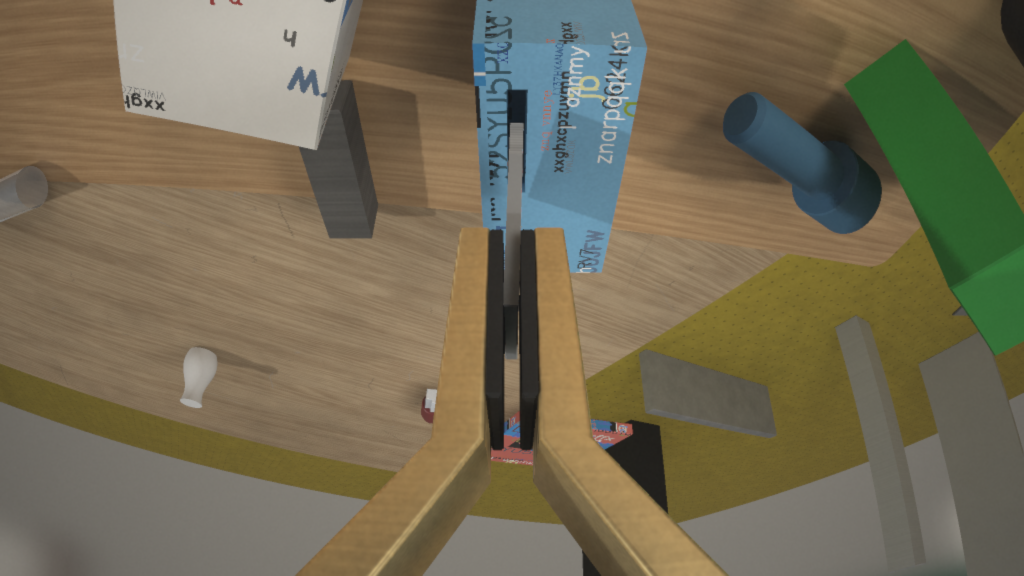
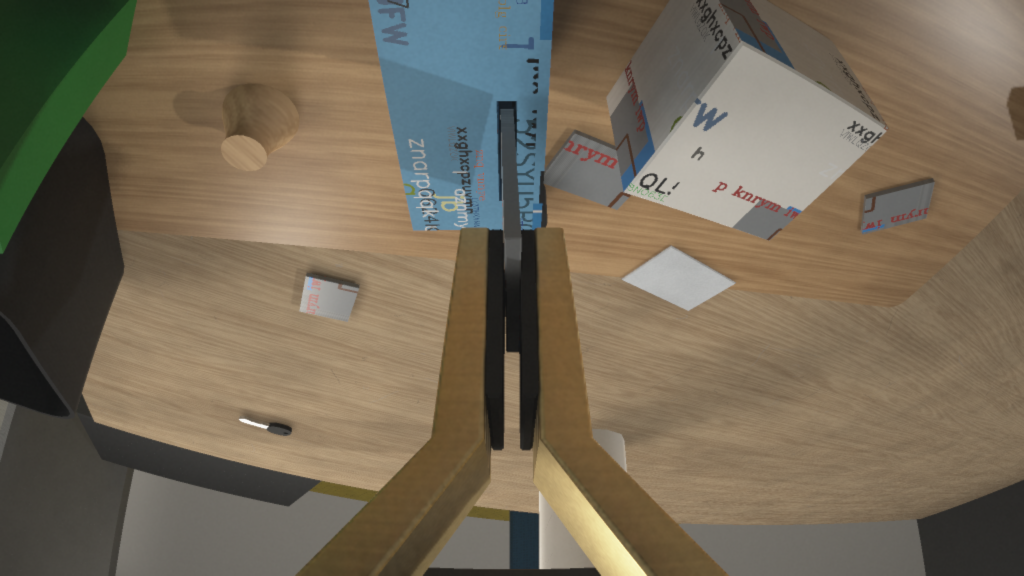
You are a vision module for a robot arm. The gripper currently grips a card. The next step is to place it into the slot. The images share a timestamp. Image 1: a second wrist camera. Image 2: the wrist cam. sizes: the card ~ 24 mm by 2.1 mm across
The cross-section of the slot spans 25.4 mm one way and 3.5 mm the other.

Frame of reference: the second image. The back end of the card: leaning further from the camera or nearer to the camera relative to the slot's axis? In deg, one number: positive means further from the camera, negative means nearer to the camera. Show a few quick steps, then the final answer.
Leading end at (507, 166)
30 mm back along its center line: (512, 291)
If it were straight, that would be at (506, 310)
The difference has a component of 17.1 px nearer to the camera
At about 3.7 px/mm, that's 17.1 / 3.7 = 4.6 mm
Its back end leans asin(4.6 / 30) = 9° that way, so its leading end points further from the camera
Answer: -9
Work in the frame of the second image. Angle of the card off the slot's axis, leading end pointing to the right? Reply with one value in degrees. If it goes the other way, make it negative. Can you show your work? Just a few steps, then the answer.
Leading end at (507, 166)
30 mm back along its center line: (512, 291)
If it were straight, that would be at (506, 310)
The difference has a component of 5.9 px to the right
At about 6.96 px/mm, that's 5.9 / 6.96 = 0.8 mm
Its back end leans asin(0.8 / 30) = 2° that way, so its leading end points to the left
Answer: -2
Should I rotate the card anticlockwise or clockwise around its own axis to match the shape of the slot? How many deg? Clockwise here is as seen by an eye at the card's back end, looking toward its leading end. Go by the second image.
0°
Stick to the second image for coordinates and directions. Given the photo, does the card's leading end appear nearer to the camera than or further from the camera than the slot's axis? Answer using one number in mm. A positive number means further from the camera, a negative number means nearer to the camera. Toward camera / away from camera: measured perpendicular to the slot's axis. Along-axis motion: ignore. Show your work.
The second image: leading end at (507, 166), slot at (507, 154)
The first image: leading end at (516, 166), slot at (516, 145)
Let g be the gap along the axis, d the offset away from the second image's camera, and s the offset to the right in the second image
s ≈ 0.0 mm
In the second image it looks 2.1 mm out along the axis: 0.68 g + 0.73 d = 2.1
In the first image it looks 3.8 mm out along the axis: 0.67 g - 0.74 d - 0.02 s = 3.8
Solving: g = 4.4 mm, d = -1.2 mm
Answer: -1.2
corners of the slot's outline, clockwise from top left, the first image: (506, 89), (527, 89), (525, 192), (507, 192)
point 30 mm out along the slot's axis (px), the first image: (517, 282)
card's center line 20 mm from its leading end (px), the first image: (513, 266)
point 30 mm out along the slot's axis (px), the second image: (506, 290)
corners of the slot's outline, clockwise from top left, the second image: (496, 101), (517, 101), (516, 200), (498, 200)
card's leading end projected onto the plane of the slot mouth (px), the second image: (507, 150)
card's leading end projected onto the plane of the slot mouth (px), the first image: (516, 149)
